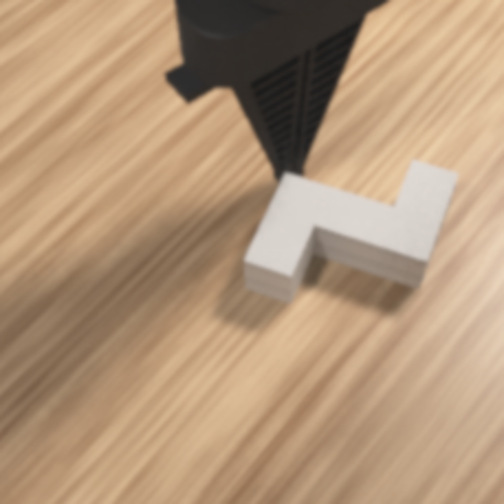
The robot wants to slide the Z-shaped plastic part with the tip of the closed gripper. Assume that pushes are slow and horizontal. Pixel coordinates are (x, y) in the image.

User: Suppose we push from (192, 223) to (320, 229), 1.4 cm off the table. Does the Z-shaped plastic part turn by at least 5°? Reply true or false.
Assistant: false
